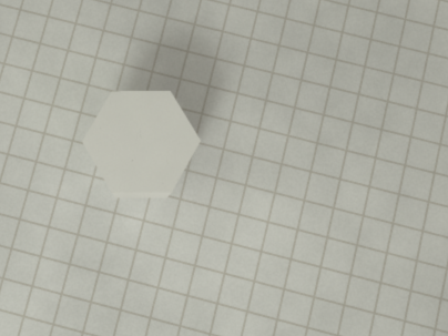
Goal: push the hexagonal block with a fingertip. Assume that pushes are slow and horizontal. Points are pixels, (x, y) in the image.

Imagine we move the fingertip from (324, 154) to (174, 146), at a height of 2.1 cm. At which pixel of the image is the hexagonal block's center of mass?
(141, 148)

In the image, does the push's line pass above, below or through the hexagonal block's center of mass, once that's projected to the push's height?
Through it

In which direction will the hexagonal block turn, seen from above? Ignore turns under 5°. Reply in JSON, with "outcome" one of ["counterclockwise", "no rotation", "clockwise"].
{"outcome": "no rotation"}
